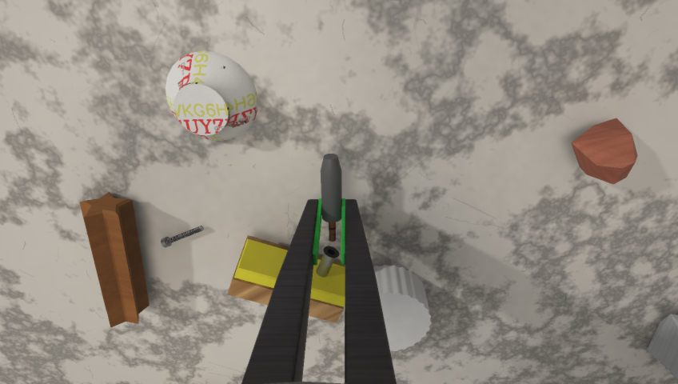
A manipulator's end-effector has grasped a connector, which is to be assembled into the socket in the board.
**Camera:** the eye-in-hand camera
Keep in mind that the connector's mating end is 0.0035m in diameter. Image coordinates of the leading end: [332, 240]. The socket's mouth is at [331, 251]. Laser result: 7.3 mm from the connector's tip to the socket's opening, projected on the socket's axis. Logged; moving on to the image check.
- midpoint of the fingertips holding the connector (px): [332, 203]
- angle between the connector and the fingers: 90.0°
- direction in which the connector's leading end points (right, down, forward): [0.00, 0.86, 0.50]
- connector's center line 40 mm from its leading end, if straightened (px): [362, 174]

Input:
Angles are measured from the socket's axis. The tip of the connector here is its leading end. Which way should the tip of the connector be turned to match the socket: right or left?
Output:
Left
